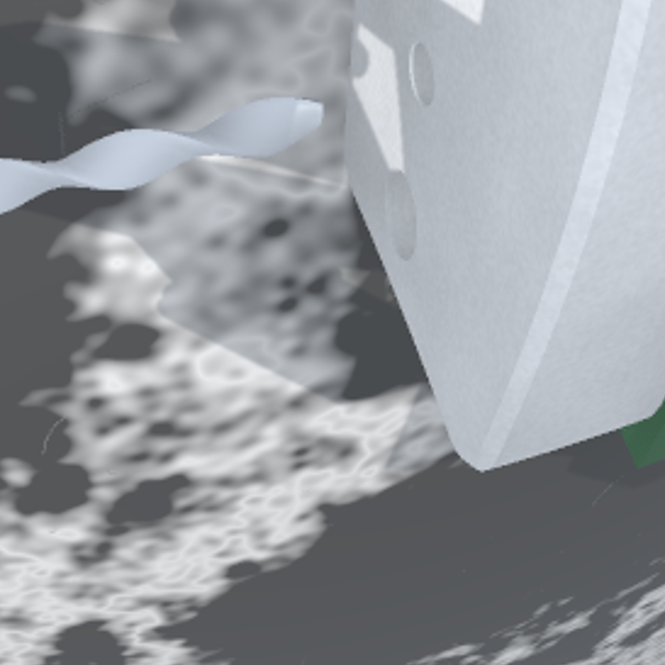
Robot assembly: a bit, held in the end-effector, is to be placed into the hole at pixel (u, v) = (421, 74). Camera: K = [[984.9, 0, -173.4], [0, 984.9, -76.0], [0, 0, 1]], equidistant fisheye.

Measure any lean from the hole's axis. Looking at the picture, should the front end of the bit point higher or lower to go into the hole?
lower

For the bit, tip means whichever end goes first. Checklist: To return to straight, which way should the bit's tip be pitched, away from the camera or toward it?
The tip should be pitched 5° toward the camera.

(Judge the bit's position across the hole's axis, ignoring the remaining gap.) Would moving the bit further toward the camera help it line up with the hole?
Yes

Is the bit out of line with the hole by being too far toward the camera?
No

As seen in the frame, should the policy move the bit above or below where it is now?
Above
